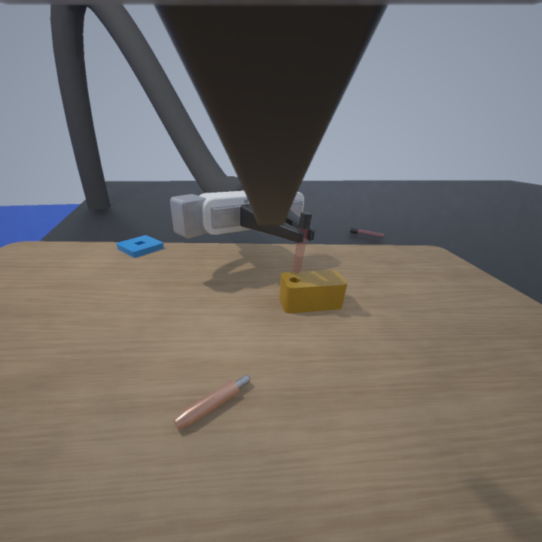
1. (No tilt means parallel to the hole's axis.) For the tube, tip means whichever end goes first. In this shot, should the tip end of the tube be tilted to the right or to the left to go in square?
It should be tilted to the right.
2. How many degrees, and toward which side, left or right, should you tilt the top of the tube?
3 degrees, left
